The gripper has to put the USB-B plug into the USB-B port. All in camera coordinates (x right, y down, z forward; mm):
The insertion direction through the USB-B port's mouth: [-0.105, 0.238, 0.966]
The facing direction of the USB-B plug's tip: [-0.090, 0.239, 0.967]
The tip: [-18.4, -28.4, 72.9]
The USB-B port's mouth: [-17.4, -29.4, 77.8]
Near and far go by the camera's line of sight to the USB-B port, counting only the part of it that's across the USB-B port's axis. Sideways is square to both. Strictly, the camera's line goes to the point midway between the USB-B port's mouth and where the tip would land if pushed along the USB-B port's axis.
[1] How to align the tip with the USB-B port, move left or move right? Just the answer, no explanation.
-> right
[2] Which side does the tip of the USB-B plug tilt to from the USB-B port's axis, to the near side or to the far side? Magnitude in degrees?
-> 0°
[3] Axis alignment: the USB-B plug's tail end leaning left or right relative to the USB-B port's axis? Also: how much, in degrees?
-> left, 1°
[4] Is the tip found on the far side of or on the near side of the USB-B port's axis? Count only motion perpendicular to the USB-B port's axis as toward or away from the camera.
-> near side
